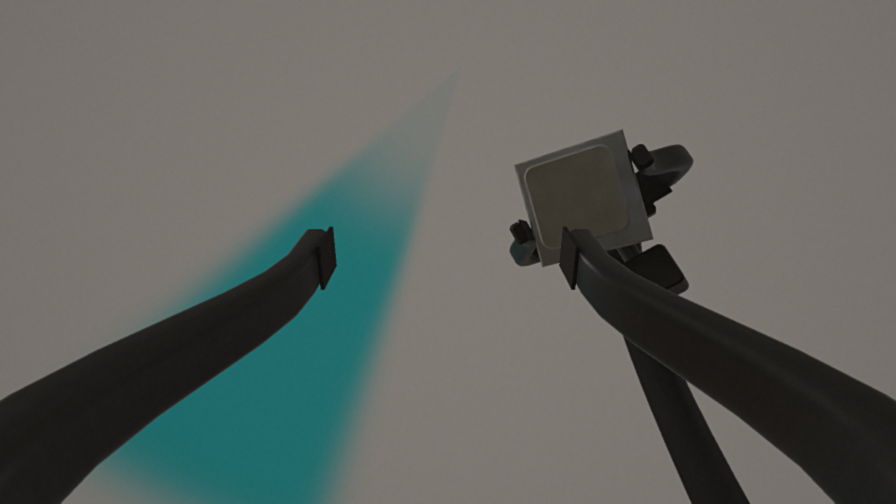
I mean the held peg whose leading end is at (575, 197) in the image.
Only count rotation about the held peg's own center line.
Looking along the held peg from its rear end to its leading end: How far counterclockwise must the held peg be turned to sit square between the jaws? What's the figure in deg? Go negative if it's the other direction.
-16
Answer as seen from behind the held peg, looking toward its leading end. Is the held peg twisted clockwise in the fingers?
no
